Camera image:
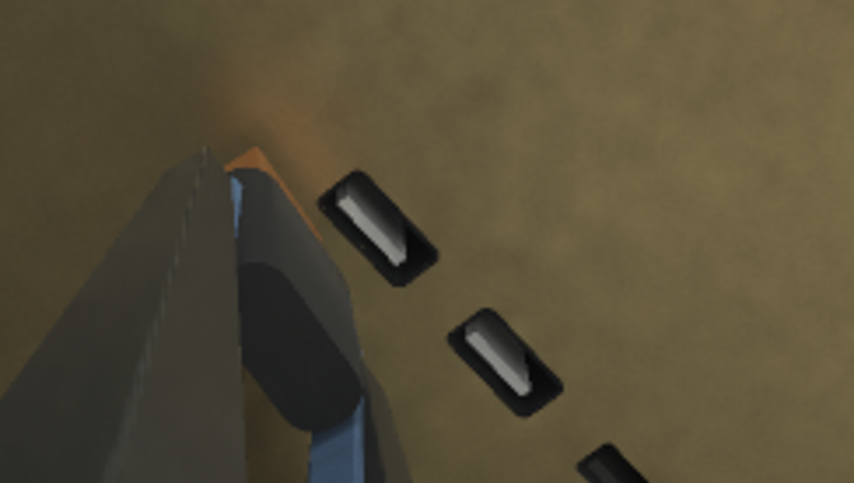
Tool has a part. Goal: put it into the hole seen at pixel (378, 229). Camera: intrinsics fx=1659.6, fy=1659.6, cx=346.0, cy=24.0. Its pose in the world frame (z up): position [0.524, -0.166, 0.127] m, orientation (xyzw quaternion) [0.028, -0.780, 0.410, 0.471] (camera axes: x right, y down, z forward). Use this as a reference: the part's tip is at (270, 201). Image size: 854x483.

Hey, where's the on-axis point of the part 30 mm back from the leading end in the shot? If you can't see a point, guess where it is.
(283, 332)
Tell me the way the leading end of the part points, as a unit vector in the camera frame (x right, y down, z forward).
[-0.08, -0.27, 0.96]
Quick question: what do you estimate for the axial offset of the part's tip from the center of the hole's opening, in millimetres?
3.0 mm
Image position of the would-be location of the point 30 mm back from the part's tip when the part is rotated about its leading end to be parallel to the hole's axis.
(256, 355)
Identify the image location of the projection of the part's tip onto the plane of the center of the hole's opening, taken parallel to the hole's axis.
(272, 189)
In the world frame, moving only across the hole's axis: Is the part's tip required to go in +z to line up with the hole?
Yes
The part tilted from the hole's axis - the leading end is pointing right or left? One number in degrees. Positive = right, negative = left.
-4
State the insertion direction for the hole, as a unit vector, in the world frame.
[-0.52, -0.85, 0.00]
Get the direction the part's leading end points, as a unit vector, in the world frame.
[-0.52, -0.85, -0.11]
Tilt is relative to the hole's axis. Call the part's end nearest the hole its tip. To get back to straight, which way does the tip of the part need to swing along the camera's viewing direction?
Toward the camera
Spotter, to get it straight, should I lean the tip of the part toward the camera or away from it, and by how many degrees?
Toward the camera, 4°
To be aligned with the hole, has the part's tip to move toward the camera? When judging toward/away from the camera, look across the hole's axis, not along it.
No
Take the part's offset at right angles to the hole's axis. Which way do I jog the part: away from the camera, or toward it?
away
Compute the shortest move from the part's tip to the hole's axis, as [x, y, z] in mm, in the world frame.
[-9.2, 5.7, 5.4]
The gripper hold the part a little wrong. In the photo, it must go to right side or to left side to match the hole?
Right side
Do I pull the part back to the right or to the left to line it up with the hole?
right
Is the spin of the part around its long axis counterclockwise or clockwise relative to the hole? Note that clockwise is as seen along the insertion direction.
Clockwise
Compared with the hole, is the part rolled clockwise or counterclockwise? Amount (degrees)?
Clockwise, 8 degrees
